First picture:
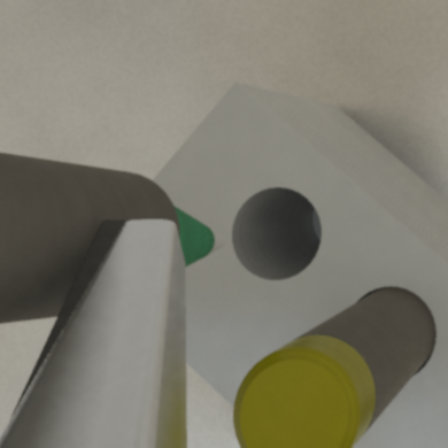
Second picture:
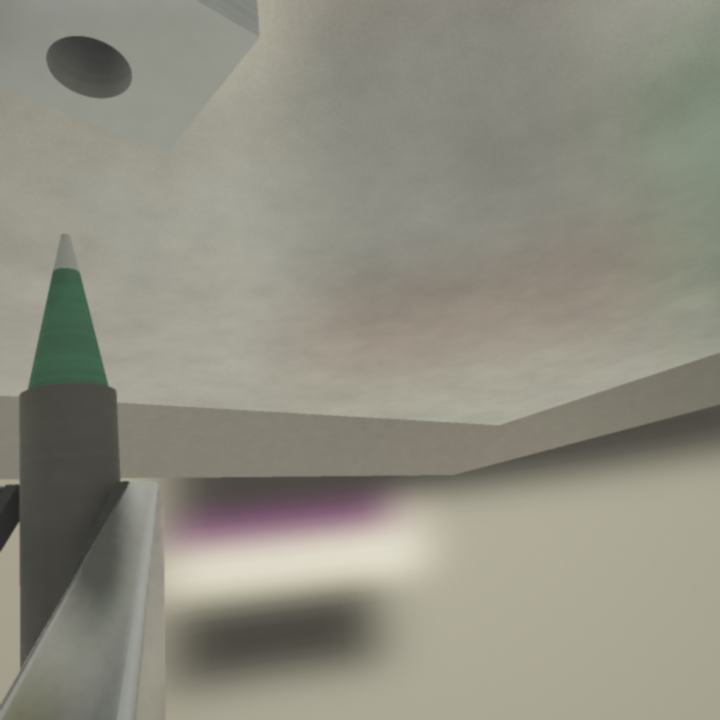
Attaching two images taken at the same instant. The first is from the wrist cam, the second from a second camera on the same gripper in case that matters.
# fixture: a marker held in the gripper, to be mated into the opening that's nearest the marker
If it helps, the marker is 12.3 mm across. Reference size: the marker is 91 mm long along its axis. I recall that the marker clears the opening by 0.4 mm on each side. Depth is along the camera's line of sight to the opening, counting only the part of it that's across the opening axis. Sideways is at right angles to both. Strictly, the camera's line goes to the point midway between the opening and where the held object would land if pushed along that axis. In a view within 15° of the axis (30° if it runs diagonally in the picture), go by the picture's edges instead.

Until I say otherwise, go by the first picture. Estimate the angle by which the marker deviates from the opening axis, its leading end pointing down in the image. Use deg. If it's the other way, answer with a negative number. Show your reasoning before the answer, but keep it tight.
Leading end at [220, 241]
30 mm back along its center line: [83, 239]
If it were straight, that would be at [95, 268]
The difference has a component of 30.5 px up in the image
At about 11.93 px/mm, that's 30.5 / 11.93 = 2.6 mm
Its rear end leans asin(2.6 / 30) = 5° that way, so its leading end points down in the image
=> 5
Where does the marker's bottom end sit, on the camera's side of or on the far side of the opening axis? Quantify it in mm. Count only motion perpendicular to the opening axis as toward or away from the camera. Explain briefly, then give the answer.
The first picture: leading end at [220, 241], opening at [276, 233]
The second picture: leading end at [65, 235], opening at [90, 69]
Let g be the gap along the axis, d the offset away from the first picture's camera, and s the offset downward in the first picture
s ≈ -0.5 mm
In the first picture it looks 6.2 mm out along the axis: 0.3 g + 0.96 d = 6.2
In the second picture it looks 23.7 mm out along the axis: 0.72 g - 0.4 d - 0.57 s = 23.7
Solving: g = 30.8 mm, d = -3.2 mm
=> 3.2 mm to the camera's side
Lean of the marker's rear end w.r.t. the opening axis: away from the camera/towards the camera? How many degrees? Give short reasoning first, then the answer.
If it were straight, the marker would be seen about 20° from end-on
It's seen about 22° from end-on
Its rear end leans 22 - 20 = 2° away from the camera, so its leading end points towards the camera
=> 2 degrees away
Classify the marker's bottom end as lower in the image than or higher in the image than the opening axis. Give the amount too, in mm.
0.5 mm higher
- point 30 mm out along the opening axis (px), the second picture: [82, 225]
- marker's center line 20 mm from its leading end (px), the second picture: [68, 362]
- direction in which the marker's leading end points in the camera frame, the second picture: [-0.15, -0.96, 0.25]
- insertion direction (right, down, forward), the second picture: [-0.11, -0.94, 0.33]
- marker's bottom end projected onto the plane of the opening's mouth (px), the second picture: [75, 75]
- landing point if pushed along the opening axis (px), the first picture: [296, 225]
